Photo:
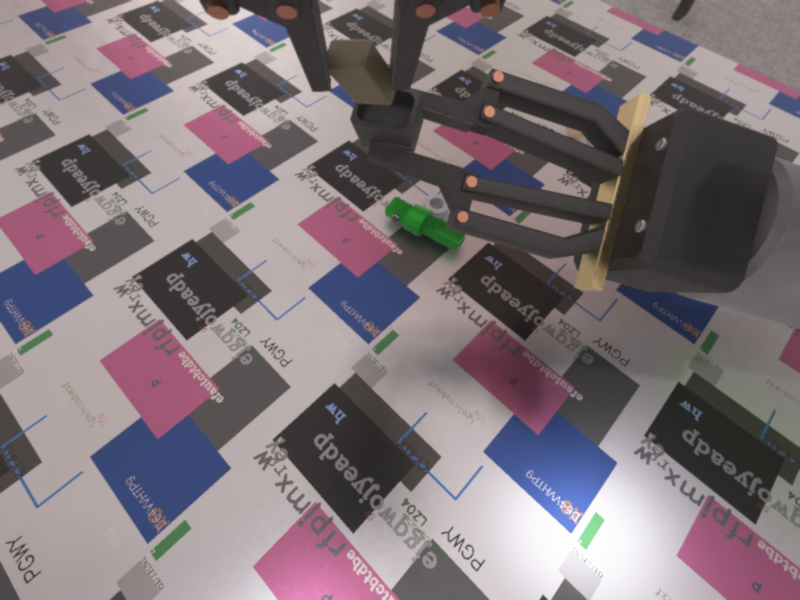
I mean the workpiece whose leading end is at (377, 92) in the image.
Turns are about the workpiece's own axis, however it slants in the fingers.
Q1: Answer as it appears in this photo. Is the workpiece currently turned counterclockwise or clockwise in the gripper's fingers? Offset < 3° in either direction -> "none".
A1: Clockwise

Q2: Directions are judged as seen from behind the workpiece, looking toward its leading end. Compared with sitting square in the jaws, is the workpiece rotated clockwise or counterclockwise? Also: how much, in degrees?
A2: Clockwise, 21.1°

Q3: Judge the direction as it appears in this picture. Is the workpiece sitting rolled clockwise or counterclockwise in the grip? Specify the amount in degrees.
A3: Clockwise, 21.1°
